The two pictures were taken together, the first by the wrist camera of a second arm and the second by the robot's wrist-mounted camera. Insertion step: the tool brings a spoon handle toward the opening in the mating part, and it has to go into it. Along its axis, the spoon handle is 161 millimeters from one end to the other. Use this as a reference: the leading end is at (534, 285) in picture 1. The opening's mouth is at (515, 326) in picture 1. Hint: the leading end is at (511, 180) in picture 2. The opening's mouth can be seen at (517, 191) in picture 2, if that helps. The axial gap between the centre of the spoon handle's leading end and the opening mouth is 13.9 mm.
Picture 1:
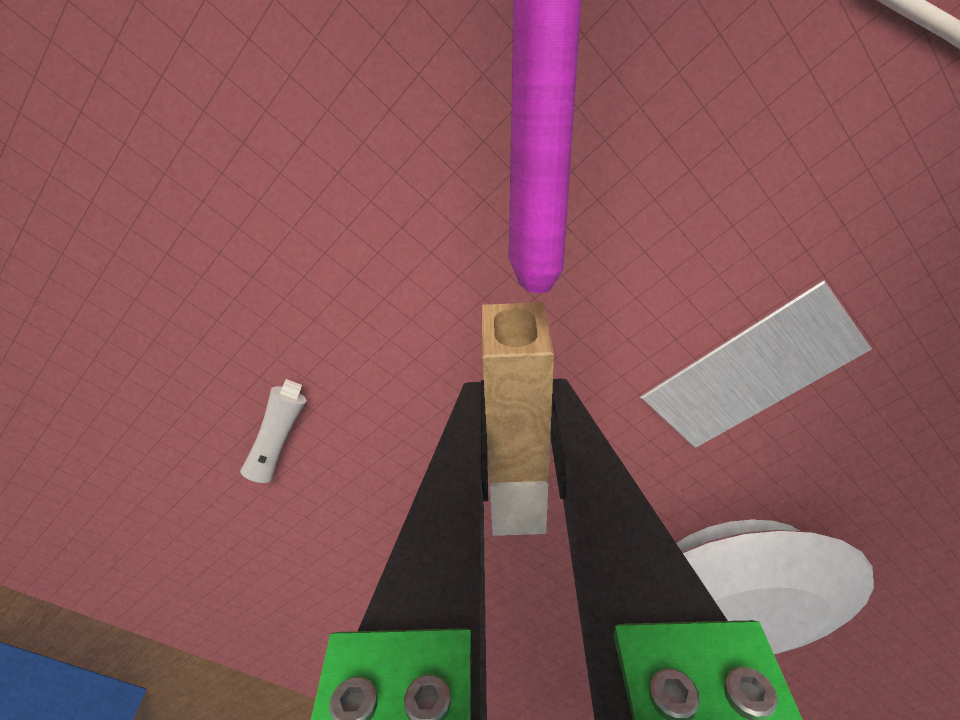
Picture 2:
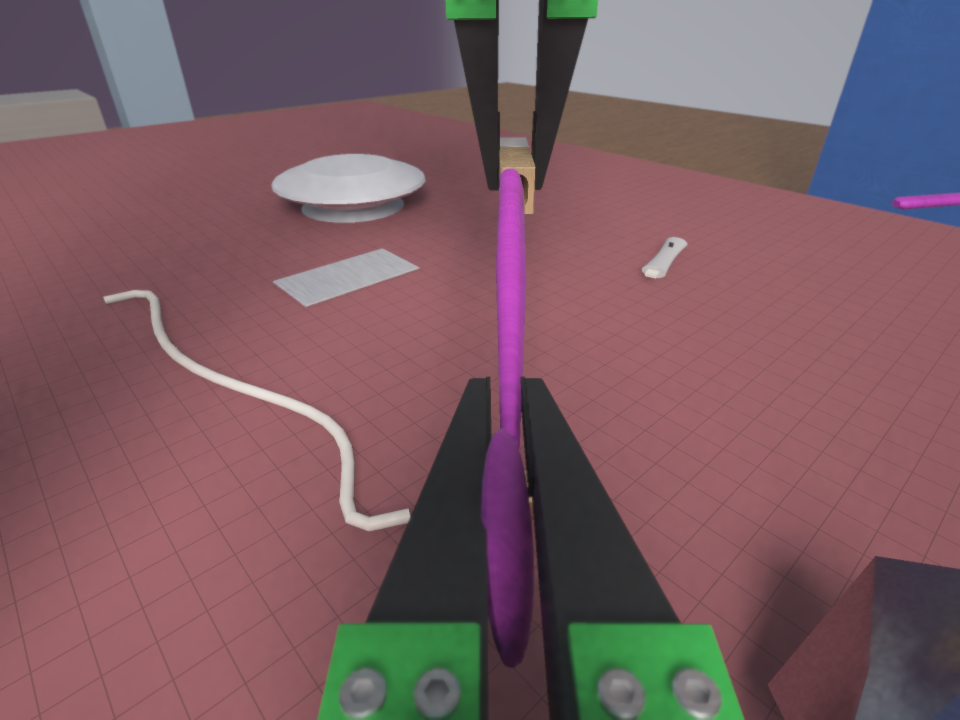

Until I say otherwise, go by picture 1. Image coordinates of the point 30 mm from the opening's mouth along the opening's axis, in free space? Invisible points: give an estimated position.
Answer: (513, 176)

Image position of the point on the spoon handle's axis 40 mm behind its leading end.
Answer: (545, 9)

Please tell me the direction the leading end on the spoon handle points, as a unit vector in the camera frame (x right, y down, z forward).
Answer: [0.01, 0.89, 0.46]

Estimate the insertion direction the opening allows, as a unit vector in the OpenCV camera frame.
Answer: [0.05, 0.79, 0.61]

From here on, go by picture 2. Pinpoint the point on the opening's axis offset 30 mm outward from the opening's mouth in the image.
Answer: (521, 216)

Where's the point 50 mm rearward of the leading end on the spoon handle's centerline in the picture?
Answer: (511, 254)

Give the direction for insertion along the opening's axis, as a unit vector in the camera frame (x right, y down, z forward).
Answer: [0.01, -0.55, 0.84]

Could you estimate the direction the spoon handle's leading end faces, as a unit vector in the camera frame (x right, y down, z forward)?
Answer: [0.05, -0.68, 0.73]

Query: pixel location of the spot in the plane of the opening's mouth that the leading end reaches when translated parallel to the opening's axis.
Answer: (510, 170)

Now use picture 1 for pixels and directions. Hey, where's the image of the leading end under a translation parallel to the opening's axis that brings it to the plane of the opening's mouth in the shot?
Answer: (533, 350)

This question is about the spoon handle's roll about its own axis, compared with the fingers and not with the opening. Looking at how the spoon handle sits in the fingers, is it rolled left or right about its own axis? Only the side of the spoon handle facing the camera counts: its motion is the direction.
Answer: right

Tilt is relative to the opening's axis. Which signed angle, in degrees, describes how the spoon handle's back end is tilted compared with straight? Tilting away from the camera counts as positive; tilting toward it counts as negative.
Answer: +10.0°

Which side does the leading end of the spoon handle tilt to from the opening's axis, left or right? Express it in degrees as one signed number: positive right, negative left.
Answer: -1.7

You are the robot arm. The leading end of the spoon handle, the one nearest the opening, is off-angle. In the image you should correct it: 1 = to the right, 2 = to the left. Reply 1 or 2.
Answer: 1

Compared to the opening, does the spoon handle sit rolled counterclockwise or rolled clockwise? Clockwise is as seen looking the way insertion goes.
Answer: counterclockwise

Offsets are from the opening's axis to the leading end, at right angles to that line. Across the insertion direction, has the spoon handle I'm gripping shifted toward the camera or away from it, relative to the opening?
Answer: It has shifted toward the camera.

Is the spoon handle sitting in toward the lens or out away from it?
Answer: in

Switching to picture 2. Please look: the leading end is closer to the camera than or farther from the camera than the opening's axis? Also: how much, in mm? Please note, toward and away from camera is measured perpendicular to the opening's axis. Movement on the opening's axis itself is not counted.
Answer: closer, 8.6 mm
